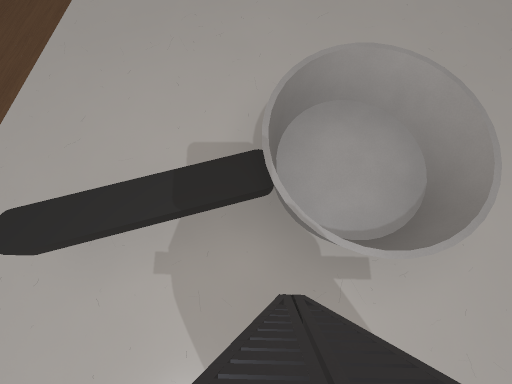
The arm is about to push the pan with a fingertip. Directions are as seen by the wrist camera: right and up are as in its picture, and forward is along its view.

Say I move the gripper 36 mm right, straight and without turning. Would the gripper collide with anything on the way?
No

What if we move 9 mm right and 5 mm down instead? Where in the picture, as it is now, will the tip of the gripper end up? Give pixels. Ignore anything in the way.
[312, 317]

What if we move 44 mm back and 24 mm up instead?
[317, 293]

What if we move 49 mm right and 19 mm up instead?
[401, 262]

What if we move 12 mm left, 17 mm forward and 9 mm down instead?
[263, 307]
